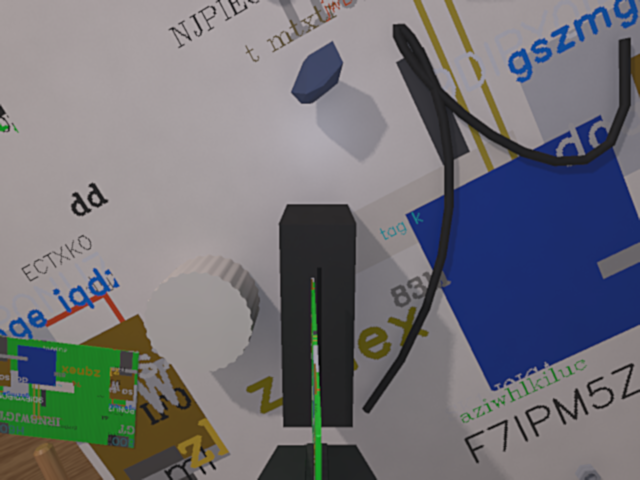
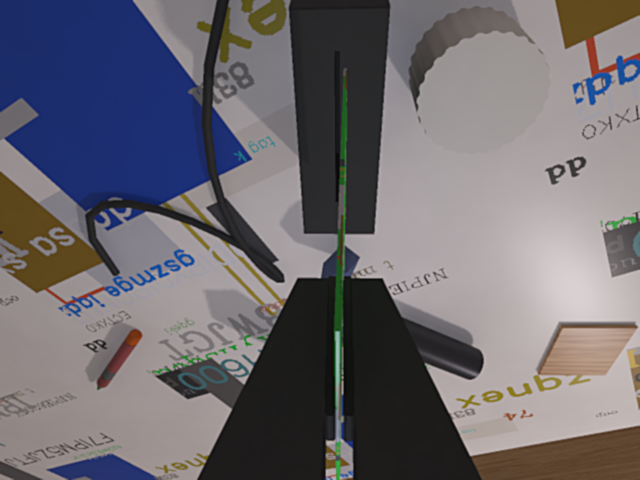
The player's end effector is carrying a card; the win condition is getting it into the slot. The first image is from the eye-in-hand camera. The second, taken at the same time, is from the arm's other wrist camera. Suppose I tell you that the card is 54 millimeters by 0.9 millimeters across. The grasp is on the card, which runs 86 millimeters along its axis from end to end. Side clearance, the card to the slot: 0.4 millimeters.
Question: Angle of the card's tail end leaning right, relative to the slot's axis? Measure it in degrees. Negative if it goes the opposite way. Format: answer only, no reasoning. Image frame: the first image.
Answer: 1.1
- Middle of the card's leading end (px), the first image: [312, 351]
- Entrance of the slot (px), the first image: [319, 337]
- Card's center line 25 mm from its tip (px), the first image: [313, 388]
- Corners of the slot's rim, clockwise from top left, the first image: [317, 269], [321, 269], [321, 400], [317, 400]
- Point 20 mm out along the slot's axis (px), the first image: [319, 362]
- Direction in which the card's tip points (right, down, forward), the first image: [-0.03, -0.21, 0.98]
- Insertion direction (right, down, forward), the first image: [-0.01, -0.22, 0.97]
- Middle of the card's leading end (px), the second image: [344, 153]
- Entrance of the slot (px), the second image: [337, 135]
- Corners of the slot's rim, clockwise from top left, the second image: [334, 53], [340, 53], [339, 200], [335, 200]
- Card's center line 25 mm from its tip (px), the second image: [343, 204]
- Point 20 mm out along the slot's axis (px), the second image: [337, 169]
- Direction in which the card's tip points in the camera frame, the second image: [0.05, -0.68, 0.73]
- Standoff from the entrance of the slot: 1.14 cm
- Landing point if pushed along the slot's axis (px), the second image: [344, 135]
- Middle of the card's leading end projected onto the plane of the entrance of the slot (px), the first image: [313, 337]

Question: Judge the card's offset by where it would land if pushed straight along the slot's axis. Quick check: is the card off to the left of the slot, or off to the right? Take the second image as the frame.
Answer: It's off to the right.

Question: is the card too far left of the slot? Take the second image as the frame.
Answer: no

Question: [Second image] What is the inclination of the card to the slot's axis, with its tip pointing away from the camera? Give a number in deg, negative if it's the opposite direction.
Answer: -0.9

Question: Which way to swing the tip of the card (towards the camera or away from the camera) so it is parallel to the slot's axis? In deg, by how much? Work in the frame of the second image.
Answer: 0.9° away
